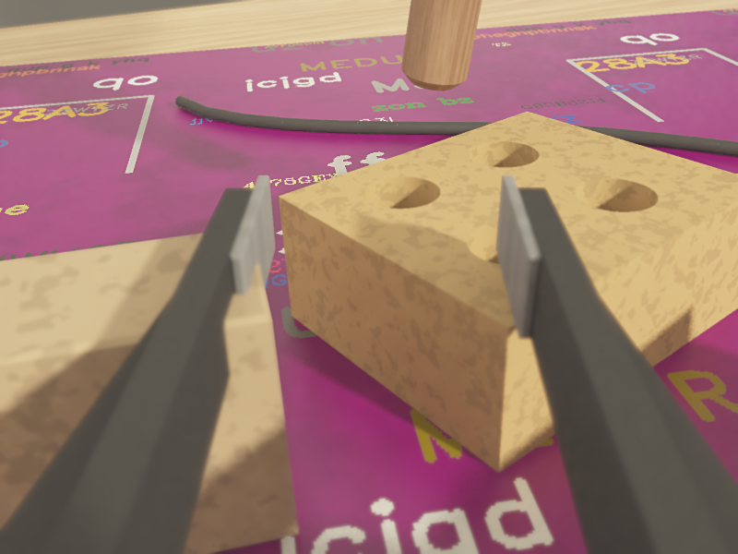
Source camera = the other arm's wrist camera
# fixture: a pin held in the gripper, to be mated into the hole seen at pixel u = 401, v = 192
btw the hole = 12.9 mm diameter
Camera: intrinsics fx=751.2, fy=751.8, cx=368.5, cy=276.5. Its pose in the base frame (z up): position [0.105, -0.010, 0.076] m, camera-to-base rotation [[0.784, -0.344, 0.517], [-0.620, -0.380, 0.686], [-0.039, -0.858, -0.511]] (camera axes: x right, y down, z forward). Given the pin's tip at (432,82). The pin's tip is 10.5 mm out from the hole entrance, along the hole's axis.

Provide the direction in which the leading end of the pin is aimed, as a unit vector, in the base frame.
[-0.09, 0.15, -0.99]
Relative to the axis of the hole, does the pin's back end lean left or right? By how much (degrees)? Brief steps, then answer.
Leading end at (432,82)
10 mm back along its center line: (441,29)
If it were straight, that would be at (432,28)
The difference has a component of 8.8 px right
At about 5.49 px/mm, that's 8.8 / 5.49 = 1.6 mm
Its back end leans asin(1.6 / 10) = 9° that way, so its leading end points left
Answer: Right, 9 deg
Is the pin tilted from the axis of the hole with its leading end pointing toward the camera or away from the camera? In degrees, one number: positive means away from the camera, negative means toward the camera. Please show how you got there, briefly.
Leading end at (432,82)
10 mm back along its center line: (441,29)
If it were straight, that would be at (432,28)
The difference has a component of 0.7 px toward the camera
At about 1.27 px/mm, that's 0.7 / 1.27 = 0.6 mm
Its back end leans asin(0.6 / 10) = 3° that way, so its leading end points away from the camera
Answer: +3
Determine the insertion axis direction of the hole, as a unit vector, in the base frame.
[0.00, 0.00, -1.00]
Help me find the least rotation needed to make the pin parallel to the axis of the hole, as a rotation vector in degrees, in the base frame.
[-8, -5, 0]
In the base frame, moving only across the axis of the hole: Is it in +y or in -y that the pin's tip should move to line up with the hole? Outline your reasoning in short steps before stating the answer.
Move right ≈ -5.5 mm, along [0.75, -0.66, 0.00]
Move away from the camera ≈ -26.8 mm, along [0.66, 0.75, 0.00]
y: -5.5 × -0.66 + -26.8 × 0.75 = -16.5 mm
Answer: -y
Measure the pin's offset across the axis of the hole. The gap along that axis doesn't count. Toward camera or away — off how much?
26.8 mm away from the camera.
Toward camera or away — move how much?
26.8 mm toward the camera.
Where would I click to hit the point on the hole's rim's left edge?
(363,192)
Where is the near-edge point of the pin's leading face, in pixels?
(432,90)
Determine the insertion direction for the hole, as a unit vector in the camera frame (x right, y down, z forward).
[0.04, 0.86, 0.51]
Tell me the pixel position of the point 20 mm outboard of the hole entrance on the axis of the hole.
(399,72)
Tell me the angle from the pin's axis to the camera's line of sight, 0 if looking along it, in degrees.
71 deg
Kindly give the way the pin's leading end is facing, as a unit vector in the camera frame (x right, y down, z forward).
[-0.12, 0.82, 0.56]
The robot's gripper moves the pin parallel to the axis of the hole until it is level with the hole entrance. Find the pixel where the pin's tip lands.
(432,135)
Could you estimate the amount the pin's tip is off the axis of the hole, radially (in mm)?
27.4 mm
